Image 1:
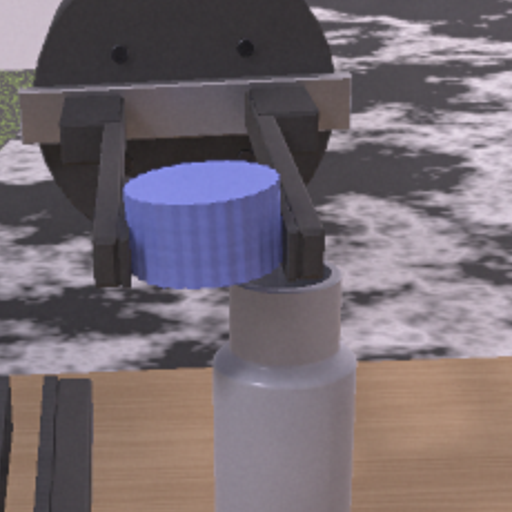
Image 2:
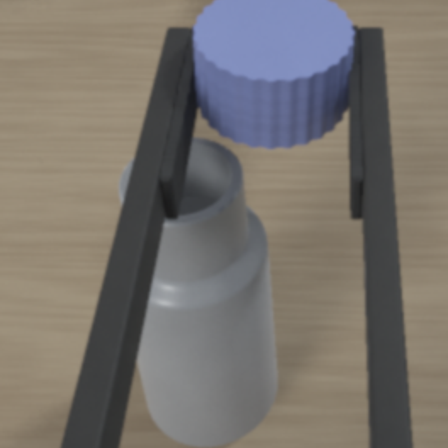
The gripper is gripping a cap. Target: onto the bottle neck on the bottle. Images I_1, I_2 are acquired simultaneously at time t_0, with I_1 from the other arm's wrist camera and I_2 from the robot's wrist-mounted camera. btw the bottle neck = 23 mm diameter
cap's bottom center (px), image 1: (206, 262)
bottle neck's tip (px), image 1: (285, 272)
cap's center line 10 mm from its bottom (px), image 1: (202, 212)
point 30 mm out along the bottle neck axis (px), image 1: (286, 125)
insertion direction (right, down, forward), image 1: [0.05, 0.90, 0.44]
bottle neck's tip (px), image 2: (181, 177)
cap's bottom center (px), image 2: (273, 96)
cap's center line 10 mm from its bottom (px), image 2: (273, 55)
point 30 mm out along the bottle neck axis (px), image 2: (161, 48)
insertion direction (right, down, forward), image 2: [0.00, 0.79, 0.62]
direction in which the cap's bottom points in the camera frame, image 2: [-0.05, 0.79, 0.62]
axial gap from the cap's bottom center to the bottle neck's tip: 7.7 mm
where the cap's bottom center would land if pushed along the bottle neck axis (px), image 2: (275, 126)
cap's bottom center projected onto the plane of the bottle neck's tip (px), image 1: (207, 300)
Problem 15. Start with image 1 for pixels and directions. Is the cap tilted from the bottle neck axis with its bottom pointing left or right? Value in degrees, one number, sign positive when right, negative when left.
3
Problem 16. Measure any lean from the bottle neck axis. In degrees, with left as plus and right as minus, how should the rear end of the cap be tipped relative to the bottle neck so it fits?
-3°
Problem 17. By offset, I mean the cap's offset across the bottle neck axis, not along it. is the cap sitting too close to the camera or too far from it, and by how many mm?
too close to the camera, 15.4 mm
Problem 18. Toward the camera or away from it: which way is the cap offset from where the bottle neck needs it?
Toward
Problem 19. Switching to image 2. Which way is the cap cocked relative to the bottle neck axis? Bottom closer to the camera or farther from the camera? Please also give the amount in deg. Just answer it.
1° farther
